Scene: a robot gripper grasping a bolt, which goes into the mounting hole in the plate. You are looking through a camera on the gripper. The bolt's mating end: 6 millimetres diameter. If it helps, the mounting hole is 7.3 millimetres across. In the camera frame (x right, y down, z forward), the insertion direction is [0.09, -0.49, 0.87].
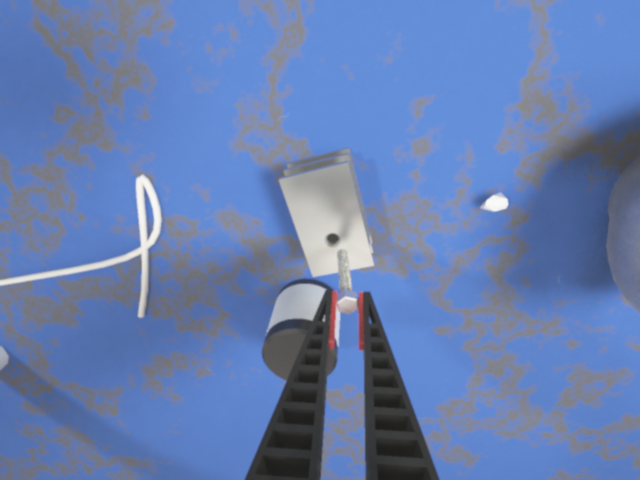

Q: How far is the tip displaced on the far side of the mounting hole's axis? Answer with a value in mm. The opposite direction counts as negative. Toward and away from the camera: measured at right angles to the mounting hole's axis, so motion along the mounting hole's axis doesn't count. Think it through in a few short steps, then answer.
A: Tip at (342, 252), mounting hole at (332, 240)
Gap along the axis ≈ 9.0 mm
Pushed straight in, it lands at (342, 244)
Its miss has a component of 3.6 px to the far side
Scale that way ≈ 1.51 px/mm
Offset = 3.6 / 1.51 = 2.4 mm
=> 2.4
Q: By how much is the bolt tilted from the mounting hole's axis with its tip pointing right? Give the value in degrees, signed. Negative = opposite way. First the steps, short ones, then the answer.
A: Tip at (342, 252)
30 mm back along its center line: (345, 287)
If it were straight, that would be at (339, 285)
The difference has a component of 5.9 px right
At about 2.08 px/mm, that's 5.9 / 2.08 = 2.8 mm
Its tail end leans asin(2.8 / 30) = 5° that way, so its tip points left
=> -5
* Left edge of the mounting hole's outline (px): (326, 239)
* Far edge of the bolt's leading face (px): (341, 257)
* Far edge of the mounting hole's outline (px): (332, 245)
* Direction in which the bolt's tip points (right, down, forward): [-0.01, -0.52, 0.85]
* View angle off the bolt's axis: 34 deg
